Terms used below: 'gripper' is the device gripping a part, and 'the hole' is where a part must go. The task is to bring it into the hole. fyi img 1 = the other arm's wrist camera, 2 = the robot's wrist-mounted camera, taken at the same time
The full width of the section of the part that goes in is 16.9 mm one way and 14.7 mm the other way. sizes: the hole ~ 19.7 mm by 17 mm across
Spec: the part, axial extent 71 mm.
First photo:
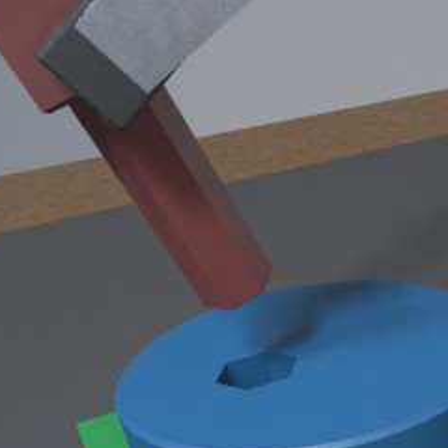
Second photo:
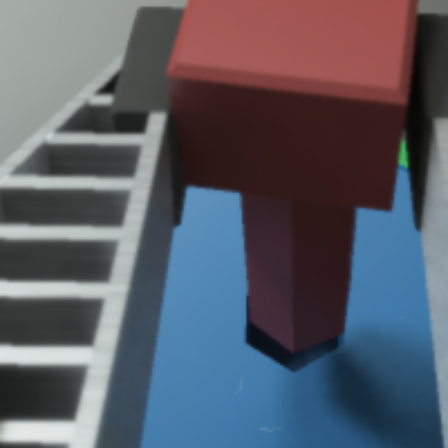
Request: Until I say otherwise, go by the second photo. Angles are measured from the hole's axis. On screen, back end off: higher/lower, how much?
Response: Higher, 18°

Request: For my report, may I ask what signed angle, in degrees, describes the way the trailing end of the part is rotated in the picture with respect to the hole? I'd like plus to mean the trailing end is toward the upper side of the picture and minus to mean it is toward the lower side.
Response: +18°

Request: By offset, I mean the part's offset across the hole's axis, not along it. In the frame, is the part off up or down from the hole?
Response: down

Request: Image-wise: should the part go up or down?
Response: Up

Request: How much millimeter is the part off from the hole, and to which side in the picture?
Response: 0.9 mm to the right

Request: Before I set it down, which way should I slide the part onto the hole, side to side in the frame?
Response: Left

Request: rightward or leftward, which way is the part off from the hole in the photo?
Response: rightward

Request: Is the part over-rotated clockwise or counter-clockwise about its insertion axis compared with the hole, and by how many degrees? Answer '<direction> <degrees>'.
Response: clockwise 7

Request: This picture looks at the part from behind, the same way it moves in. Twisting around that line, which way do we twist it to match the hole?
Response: Counterclockwise.

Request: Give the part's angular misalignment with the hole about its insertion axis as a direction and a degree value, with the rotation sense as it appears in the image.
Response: clockwise 7 deg
